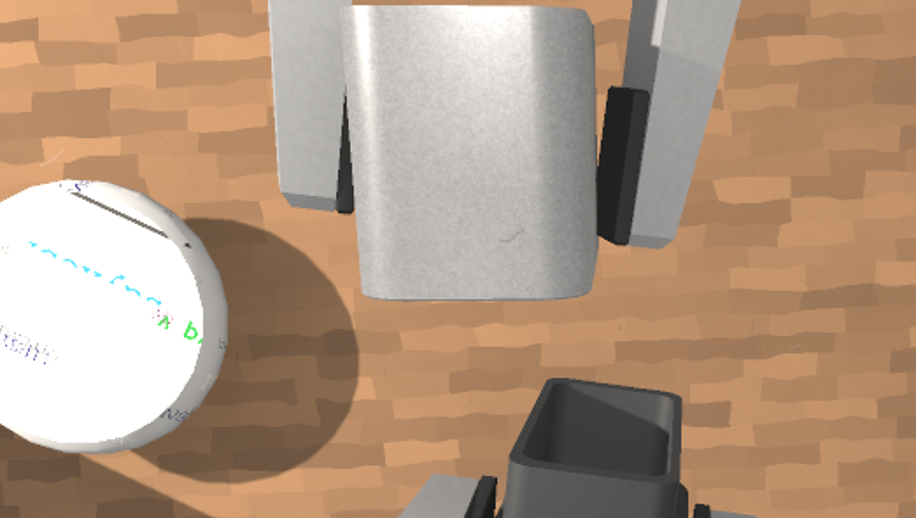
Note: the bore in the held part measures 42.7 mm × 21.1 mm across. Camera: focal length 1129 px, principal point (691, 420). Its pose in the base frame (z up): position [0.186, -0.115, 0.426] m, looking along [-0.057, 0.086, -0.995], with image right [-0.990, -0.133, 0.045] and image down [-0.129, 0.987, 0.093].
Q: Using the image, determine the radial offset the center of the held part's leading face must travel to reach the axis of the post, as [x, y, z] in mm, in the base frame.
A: [-16.8, 0.5, 2.7]
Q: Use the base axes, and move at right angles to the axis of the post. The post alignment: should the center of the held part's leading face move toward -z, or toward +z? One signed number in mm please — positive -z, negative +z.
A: -2.7
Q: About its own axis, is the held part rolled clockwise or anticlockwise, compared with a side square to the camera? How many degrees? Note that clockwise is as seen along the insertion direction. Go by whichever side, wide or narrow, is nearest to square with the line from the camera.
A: 6.7° clockwise
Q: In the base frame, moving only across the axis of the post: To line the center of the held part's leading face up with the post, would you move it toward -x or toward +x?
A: -x
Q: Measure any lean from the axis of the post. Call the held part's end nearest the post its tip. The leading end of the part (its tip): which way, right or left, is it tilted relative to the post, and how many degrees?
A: Right, 7.7°
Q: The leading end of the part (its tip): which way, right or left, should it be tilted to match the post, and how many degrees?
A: Left, 7.7°
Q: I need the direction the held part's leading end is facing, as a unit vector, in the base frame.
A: [-0.14, 0.97, -0.19]
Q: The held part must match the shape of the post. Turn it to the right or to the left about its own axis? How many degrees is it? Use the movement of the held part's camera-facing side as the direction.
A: 3.1° left
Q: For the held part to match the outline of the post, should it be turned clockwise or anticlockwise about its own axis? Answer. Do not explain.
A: Clockwise
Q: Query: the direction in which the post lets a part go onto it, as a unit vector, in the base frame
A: [0.00, 0.98, -0.19]
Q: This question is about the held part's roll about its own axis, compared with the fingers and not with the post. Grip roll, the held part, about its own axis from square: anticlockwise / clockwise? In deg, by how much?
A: 17.7° clockwise
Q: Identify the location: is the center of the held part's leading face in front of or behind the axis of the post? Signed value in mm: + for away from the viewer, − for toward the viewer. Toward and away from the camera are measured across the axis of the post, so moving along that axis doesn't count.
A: 4.0
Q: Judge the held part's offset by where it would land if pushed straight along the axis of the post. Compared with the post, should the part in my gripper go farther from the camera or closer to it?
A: It should go closer to the camera.
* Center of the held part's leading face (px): (495, 268)
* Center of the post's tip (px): (605, 423)
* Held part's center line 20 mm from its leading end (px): (488, 109)
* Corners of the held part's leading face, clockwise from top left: (351, 302), (425, 244), (599, 244), (590, 300)
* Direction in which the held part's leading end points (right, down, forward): [0.00, 0.96, 0.28]
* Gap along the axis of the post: 18.2 mm
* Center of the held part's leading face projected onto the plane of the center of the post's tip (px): (483, 402)
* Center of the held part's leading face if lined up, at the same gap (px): (622, 289)
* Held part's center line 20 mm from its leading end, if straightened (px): (509, 111)
